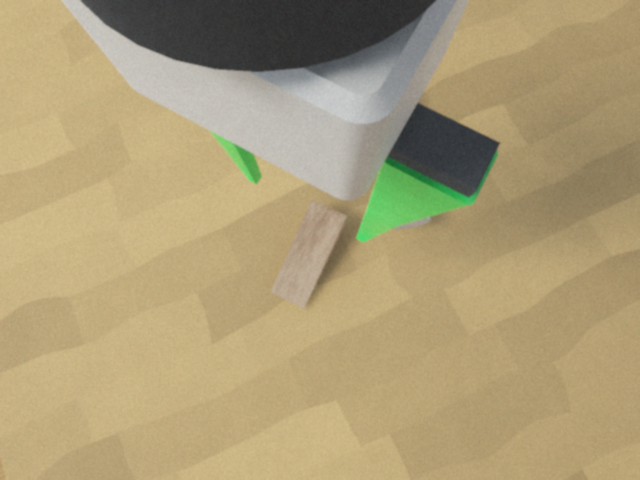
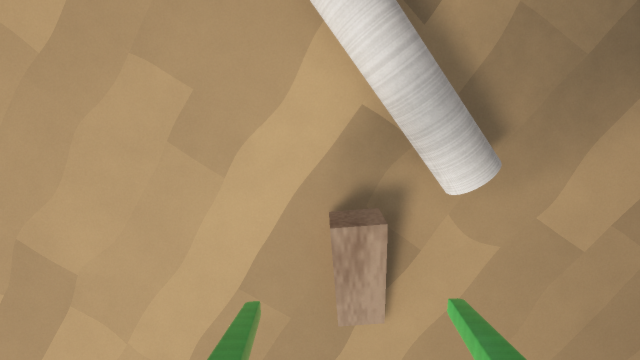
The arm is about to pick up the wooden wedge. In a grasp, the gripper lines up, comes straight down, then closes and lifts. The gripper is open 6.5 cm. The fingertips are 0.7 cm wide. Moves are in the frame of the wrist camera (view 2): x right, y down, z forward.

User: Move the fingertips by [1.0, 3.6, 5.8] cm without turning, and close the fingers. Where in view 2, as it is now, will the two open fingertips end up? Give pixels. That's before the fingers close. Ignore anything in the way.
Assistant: [300, 331] and [423, 329]

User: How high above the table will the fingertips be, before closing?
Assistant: 1.0 cm

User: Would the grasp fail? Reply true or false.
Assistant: true

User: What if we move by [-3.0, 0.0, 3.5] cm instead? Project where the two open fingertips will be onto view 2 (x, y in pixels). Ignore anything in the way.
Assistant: [210, 277] and [352, 275]

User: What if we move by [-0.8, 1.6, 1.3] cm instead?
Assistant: [244, 336] and [412, 334]
